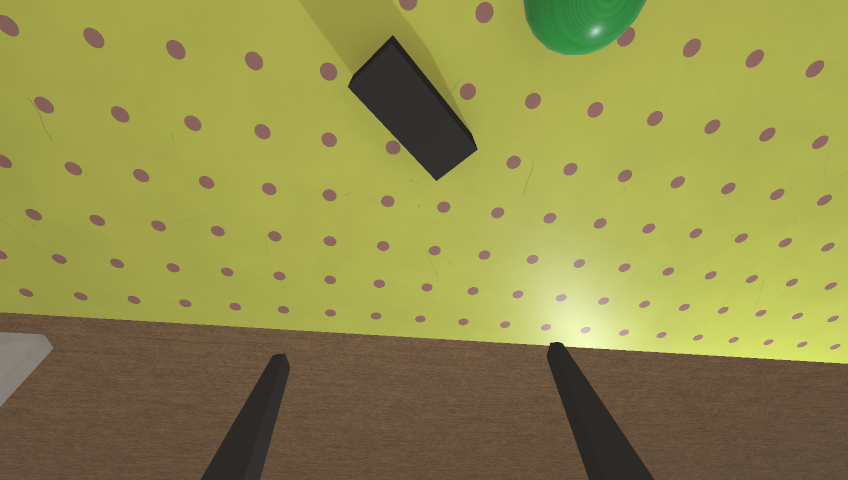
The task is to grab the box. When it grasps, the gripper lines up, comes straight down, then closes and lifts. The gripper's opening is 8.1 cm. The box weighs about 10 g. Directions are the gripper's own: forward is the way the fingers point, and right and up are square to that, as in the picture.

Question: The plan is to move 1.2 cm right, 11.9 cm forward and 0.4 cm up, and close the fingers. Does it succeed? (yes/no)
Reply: no

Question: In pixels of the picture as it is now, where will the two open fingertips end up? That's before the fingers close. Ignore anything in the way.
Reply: (361, 170) and (505, 165)

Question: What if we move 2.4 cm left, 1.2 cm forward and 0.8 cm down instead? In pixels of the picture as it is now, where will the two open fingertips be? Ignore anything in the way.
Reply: (232, 345) and (466, 336)

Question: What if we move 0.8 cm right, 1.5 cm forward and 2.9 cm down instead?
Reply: (336, 370) and (543, 361)

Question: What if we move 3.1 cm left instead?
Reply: (183, 364) and (448, 353)

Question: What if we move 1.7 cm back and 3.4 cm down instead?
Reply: (298, 467) and (545, 455)
